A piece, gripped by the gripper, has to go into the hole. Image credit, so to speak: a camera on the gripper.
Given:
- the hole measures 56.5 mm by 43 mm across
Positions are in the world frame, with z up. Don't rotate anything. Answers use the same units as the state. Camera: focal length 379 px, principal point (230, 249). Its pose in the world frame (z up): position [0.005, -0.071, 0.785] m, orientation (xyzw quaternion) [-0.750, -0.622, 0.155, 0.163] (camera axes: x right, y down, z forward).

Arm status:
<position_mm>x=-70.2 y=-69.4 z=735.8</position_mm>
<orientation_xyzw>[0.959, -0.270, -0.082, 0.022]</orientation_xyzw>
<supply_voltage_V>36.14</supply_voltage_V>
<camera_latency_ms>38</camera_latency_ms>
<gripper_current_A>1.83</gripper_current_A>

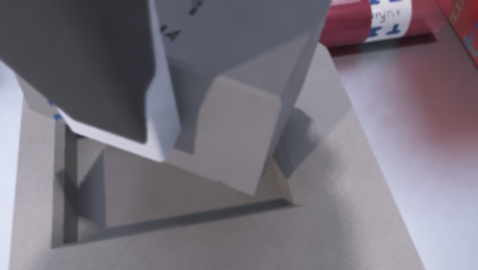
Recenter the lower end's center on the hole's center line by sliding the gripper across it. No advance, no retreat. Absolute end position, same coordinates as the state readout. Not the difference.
x=-64.6 y=-74.1 z=735.8
